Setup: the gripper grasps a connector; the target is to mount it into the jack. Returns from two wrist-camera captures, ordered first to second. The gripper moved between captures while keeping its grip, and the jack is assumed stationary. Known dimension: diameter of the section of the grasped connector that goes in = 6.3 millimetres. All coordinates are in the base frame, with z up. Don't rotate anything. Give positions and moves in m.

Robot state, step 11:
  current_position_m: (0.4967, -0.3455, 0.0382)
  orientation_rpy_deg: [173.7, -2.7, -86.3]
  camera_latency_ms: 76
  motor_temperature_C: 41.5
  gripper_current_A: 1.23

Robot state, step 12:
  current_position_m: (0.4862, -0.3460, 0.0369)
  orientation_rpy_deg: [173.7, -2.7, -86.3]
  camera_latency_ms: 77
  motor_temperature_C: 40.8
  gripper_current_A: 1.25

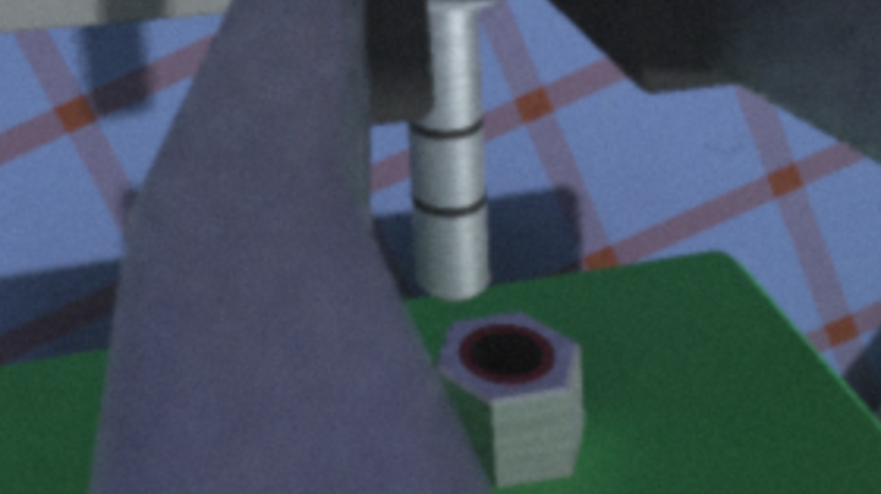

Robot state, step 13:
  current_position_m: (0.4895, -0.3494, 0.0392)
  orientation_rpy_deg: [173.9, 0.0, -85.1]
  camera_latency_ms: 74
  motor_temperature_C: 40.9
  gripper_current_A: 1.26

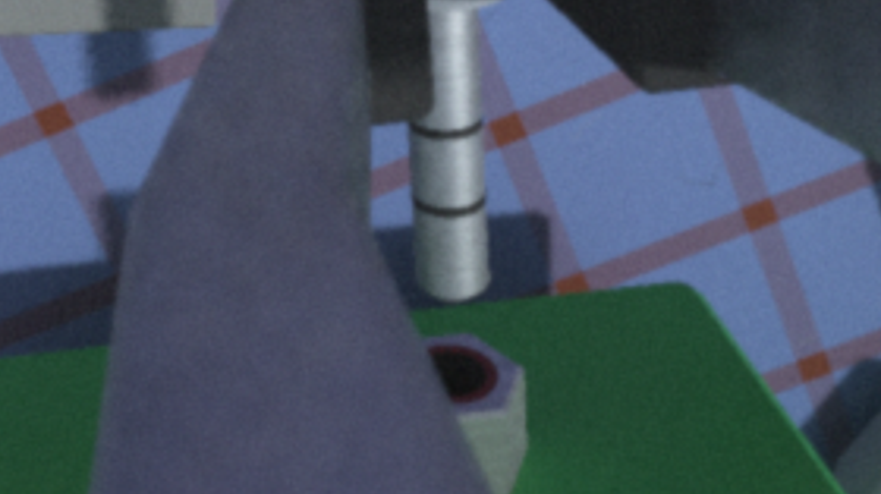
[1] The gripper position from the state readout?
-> (0.4895, -0.3494, 0.0392)
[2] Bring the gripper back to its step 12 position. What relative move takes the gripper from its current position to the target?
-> (-0.0033, 0.0034, -0.0023)
